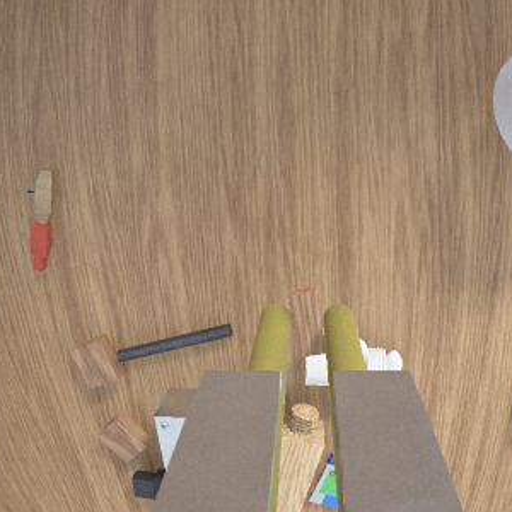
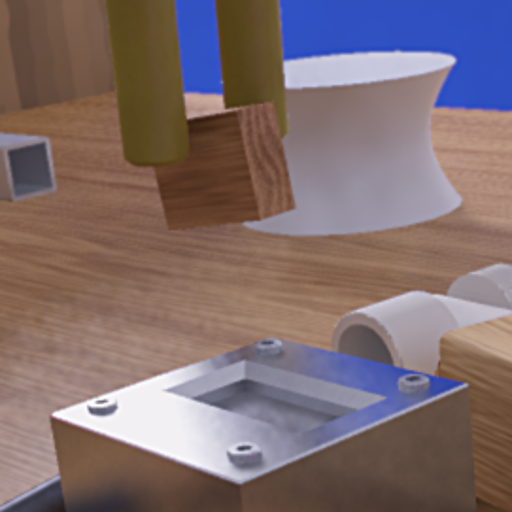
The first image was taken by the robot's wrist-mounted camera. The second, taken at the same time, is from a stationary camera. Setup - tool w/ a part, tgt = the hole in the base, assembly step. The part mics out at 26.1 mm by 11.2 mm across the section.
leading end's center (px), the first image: [308, 314]
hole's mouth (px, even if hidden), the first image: [199, 449]
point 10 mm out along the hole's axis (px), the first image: [196, 460]
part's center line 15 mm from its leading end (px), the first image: [307, 321]
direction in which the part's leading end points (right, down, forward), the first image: [0.01, -0.22, 0.97]
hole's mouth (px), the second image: [271, 394]
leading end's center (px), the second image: [231, 220]
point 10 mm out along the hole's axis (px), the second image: [263, 327]
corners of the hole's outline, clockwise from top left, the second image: [179, 389], [243, 365], [367, 399], [302, 425]
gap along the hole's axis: 0.0038 m
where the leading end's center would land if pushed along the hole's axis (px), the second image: [233, 237]
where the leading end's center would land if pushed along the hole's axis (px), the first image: [308, 311]
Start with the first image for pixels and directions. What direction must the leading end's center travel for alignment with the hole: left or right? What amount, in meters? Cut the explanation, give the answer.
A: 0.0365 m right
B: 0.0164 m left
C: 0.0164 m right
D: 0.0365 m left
D
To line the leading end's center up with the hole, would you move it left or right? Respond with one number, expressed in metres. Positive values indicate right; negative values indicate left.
-0.0365
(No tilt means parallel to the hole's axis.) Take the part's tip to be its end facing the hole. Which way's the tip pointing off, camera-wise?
Away from the camera.
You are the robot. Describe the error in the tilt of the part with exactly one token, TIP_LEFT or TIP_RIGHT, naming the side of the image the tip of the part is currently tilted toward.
TIP_RIGHT
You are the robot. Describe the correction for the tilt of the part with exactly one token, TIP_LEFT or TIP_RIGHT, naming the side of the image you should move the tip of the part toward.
TIP_LEFT
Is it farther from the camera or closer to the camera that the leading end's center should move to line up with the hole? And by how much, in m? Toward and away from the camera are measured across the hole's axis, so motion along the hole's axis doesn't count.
0.0940 m farther
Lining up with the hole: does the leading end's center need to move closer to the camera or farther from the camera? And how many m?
0.0940 m farther
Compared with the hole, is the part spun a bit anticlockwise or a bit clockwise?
anticlockwise
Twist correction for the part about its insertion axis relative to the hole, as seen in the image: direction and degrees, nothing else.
clockwise 9°
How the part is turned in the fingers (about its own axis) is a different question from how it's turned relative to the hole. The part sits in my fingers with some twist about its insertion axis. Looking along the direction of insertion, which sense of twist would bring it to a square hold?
Clockwise
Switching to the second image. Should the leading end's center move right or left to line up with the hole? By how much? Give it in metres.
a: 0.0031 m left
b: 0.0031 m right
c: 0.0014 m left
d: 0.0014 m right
b
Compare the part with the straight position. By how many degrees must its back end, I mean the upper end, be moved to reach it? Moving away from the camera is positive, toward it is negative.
-6°
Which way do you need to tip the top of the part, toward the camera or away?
toward
